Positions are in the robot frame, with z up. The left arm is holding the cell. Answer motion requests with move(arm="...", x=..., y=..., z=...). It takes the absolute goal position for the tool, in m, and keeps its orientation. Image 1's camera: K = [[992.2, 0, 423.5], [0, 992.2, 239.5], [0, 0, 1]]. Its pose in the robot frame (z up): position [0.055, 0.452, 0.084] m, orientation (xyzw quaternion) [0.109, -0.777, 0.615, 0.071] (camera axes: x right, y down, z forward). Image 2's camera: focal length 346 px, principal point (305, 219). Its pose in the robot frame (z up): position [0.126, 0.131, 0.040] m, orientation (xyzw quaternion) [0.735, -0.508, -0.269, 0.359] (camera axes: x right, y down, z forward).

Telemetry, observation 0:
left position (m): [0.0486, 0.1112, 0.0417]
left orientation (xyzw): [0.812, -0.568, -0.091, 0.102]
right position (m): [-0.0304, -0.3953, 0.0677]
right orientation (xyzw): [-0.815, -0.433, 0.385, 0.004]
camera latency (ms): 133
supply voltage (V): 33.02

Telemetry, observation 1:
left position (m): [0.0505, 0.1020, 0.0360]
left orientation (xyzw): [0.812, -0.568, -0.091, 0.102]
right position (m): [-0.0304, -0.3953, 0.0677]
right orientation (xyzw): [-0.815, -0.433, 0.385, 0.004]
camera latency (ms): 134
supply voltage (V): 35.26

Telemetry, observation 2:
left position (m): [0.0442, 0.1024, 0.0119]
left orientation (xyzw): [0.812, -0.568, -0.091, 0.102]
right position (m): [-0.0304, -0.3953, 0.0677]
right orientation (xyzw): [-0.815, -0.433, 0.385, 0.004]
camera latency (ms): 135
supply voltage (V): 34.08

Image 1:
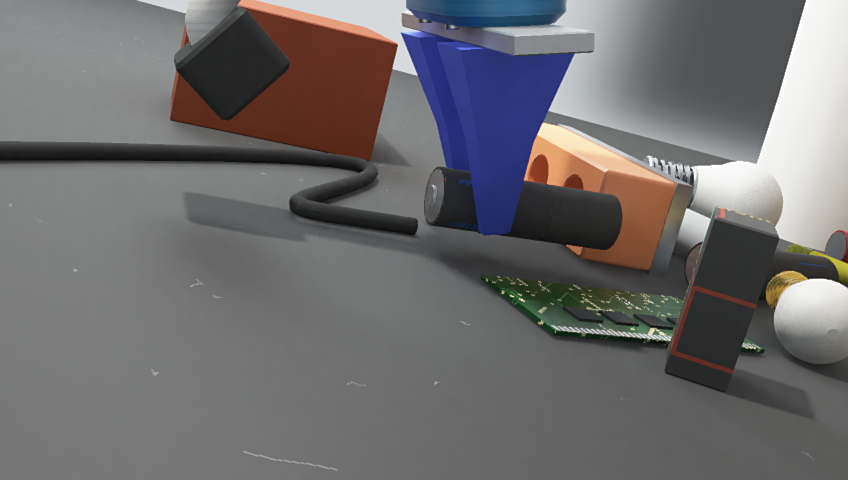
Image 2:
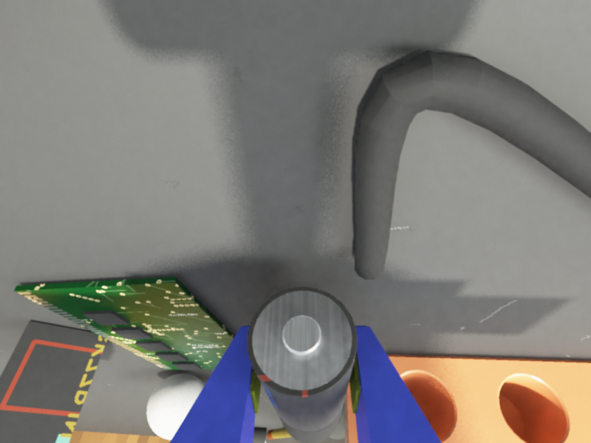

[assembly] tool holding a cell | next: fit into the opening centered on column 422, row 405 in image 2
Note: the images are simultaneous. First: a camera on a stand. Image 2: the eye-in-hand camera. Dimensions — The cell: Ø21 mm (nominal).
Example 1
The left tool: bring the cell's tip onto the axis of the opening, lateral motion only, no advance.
move(arm="left", x=0.0576, y=0.0650, z=0.0094)
